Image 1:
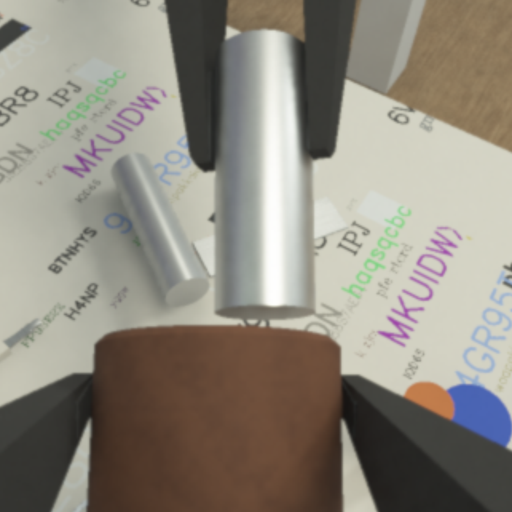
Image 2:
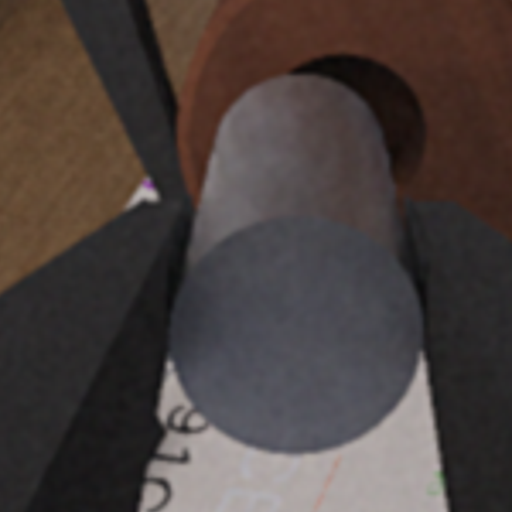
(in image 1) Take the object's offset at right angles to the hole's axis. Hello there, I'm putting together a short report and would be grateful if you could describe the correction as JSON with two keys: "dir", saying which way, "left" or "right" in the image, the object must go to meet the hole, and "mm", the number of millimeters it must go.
{"dir": "left", "mm": 5.6}
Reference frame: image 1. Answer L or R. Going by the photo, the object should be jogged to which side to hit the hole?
L
